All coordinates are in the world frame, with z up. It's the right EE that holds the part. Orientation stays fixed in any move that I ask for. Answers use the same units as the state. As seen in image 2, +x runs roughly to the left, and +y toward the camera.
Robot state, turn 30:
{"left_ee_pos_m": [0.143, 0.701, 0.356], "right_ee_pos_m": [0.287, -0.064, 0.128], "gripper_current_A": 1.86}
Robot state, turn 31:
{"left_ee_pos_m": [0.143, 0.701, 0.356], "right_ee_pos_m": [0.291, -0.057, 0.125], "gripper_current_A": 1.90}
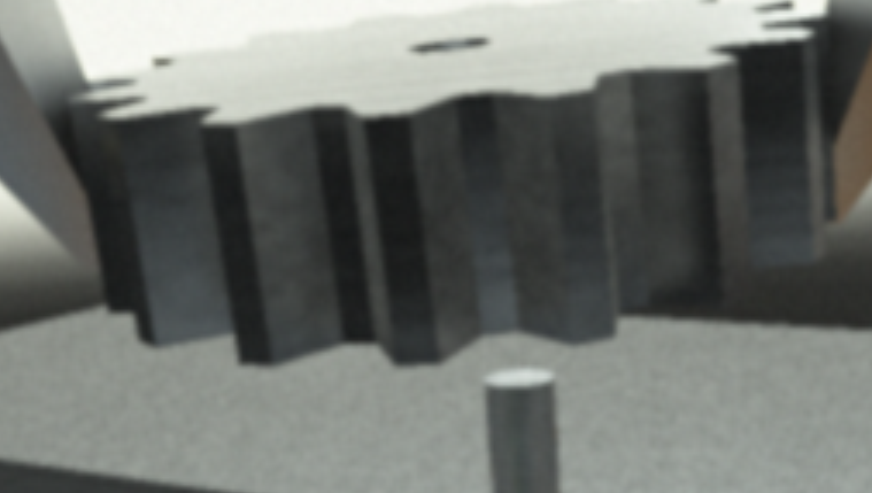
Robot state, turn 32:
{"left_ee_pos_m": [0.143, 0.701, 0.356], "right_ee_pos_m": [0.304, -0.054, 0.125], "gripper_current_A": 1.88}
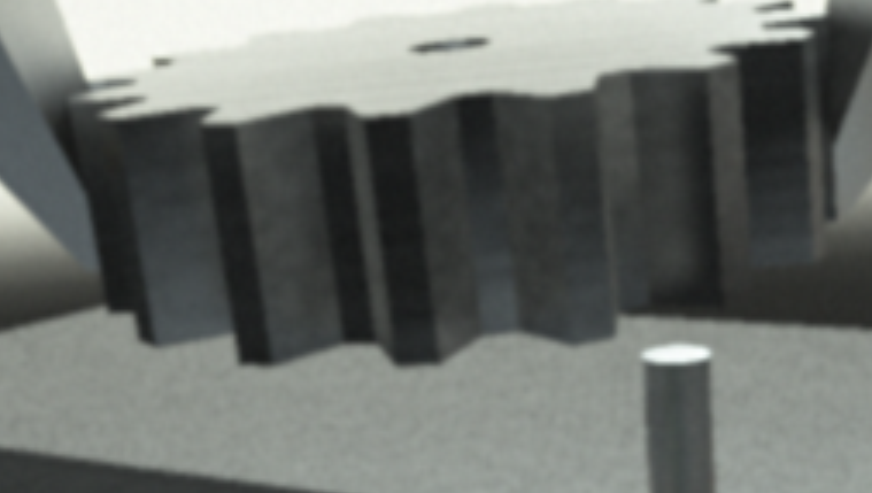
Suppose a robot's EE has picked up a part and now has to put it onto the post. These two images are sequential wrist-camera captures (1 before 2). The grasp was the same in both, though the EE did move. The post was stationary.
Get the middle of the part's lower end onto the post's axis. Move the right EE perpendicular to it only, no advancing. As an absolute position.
[0.288, -0.061, 0.125]

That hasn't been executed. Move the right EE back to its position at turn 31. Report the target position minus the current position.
[-0.013, -0.003, 0.000]

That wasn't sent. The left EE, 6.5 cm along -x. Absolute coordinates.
[0.078, 0.701, 0.356]
